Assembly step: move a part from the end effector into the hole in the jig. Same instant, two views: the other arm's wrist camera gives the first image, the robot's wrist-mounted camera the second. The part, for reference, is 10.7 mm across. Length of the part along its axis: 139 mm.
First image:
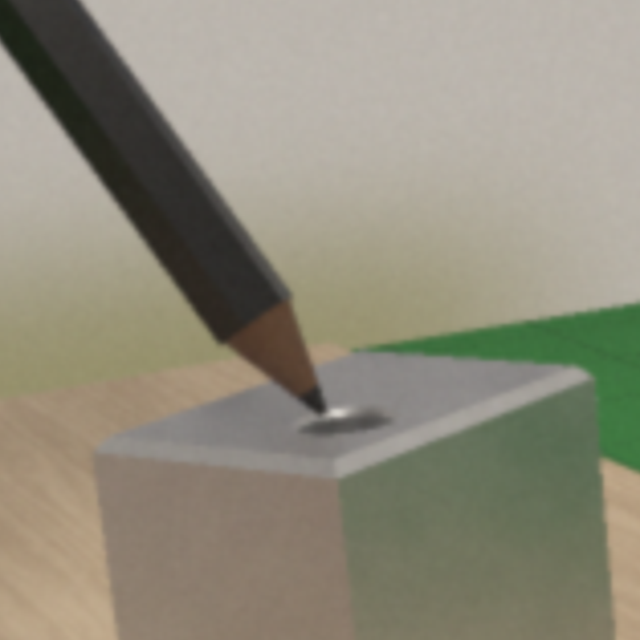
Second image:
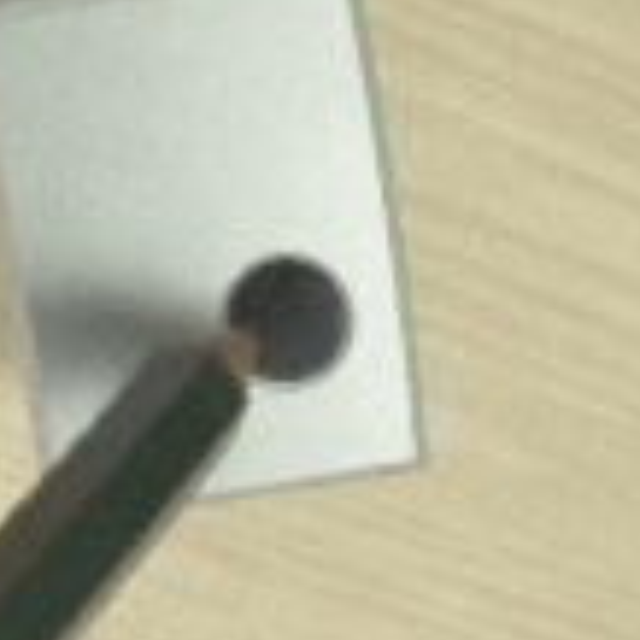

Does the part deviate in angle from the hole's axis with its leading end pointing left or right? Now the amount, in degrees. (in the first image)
right, 29°
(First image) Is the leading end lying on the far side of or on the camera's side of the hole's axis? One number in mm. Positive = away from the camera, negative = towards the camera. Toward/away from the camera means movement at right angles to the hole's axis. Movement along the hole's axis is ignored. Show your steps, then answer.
The first image: leading end at (324, 414), hole at (345, 420)
The second image: leading end at (251, 328), hole at (286, 323)
Let g be the gap along the axis, d the offset away from the first image's camera, and s the offset to the right in the first image
s ≈ -2.3 mm
In the first image it looks 1.0 mm out along the axis: 0.97 g + 0.23 d = 1.0
In the second image it looks -1.3 mm out along the axis: 0.27 g - 0.91 d - 0.32 s = -1.3
Solving: g = 0.5 mm, d = 2.4 mm
Final answer: 2.4
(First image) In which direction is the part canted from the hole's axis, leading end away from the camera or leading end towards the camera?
towards
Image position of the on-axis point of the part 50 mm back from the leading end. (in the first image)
(68, 59)
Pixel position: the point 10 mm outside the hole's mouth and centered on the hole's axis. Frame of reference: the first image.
(335, 336)
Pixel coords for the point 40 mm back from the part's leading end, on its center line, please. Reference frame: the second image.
(57, 562)
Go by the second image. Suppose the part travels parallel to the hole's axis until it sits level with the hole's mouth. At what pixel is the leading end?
(251, 326)
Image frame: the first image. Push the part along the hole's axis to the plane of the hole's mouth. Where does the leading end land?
(324, 417)
